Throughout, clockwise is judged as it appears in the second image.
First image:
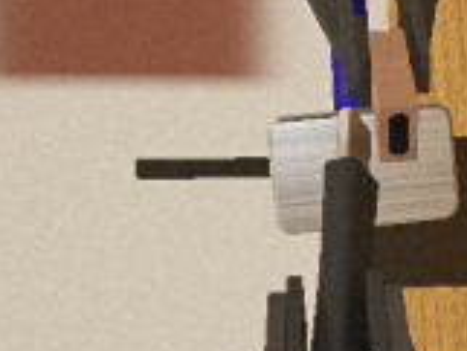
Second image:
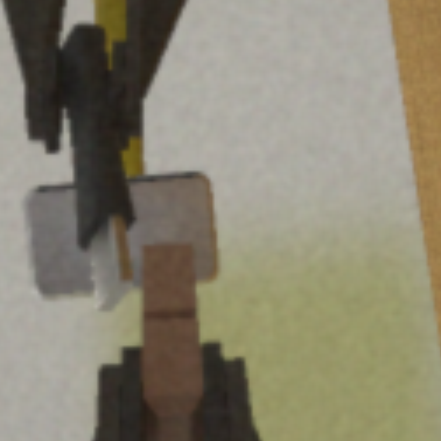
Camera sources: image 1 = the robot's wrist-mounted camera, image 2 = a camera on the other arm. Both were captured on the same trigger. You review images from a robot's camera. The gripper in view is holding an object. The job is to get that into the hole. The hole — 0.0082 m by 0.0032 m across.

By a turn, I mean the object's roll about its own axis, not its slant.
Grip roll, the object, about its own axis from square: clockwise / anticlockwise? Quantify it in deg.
27.6° clockwise
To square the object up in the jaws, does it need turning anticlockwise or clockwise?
Anticlockwise
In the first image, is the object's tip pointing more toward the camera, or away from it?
Away
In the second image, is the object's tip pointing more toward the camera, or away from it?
Toward
